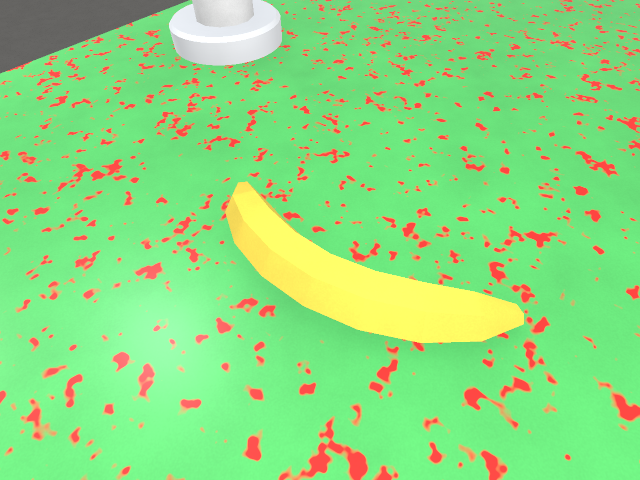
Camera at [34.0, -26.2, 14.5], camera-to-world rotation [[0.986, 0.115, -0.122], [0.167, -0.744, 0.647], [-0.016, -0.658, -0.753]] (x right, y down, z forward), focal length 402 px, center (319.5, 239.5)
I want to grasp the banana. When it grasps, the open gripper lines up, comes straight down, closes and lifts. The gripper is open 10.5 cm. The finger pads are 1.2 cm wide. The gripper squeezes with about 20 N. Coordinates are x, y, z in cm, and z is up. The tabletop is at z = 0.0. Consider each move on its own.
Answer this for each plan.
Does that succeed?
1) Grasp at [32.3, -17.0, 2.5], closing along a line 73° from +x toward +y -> No
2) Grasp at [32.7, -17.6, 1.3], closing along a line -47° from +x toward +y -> No
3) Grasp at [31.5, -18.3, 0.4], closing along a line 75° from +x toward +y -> Yes
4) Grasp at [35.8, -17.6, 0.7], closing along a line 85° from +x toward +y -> Yes
